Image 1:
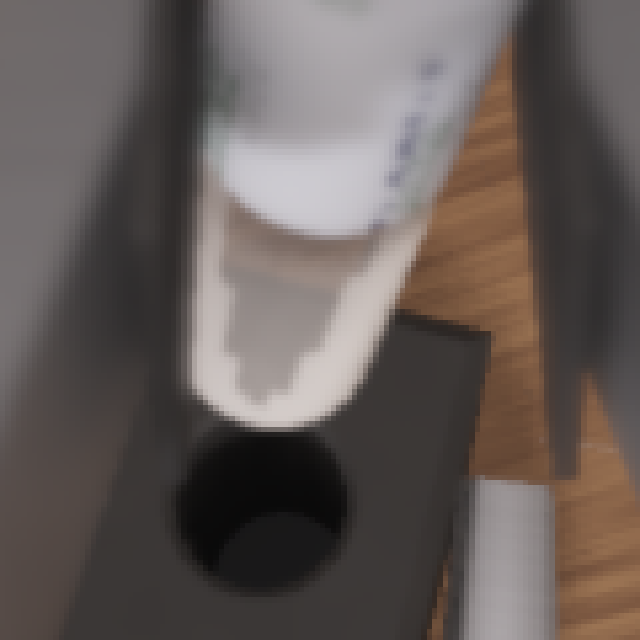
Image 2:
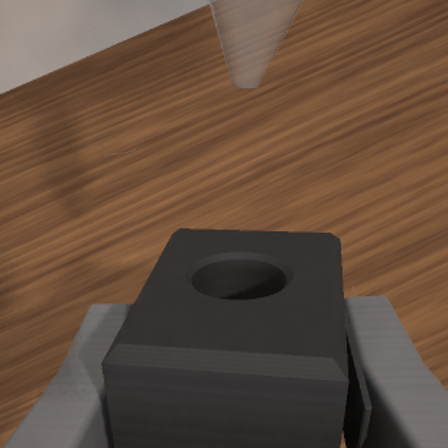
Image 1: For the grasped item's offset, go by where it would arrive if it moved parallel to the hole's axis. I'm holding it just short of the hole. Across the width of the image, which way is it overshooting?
To the right.

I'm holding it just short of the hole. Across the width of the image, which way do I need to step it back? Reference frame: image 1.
To the left.

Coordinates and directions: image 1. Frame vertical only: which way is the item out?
Toward the top

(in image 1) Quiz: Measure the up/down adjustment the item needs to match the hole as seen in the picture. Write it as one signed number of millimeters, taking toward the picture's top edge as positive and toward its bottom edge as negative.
-4.3 mm

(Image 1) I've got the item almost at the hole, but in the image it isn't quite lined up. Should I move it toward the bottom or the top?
bottom

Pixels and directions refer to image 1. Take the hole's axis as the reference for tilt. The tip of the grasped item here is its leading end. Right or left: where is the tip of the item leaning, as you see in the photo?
left
